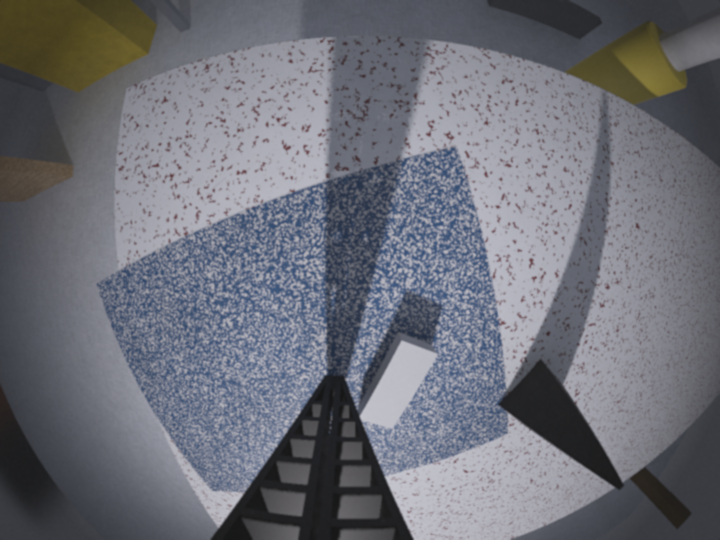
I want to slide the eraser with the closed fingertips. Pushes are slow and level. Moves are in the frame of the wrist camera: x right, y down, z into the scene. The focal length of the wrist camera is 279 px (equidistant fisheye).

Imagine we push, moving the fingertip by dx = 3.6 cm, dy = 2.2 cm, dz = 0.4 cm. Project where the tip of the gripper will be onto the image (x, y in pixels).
(394, 415)

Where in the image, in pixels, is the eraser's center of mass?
(395, 383)

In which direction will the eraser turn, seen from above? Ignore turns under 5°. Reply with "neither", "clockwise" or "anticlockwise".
anticlockwise

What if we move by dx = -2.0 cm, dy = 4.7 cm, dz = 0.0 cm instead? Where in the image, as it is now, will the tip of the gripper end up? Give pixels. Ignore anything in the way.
(305, 448)

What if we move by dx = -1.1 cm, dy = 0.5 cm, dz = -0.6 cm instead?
(315, 398)

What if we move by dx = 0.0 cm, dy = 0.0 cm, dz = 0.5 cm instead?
(335, 383)

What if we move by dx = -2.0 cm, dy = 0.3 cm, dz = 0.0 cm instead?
(301, 388)
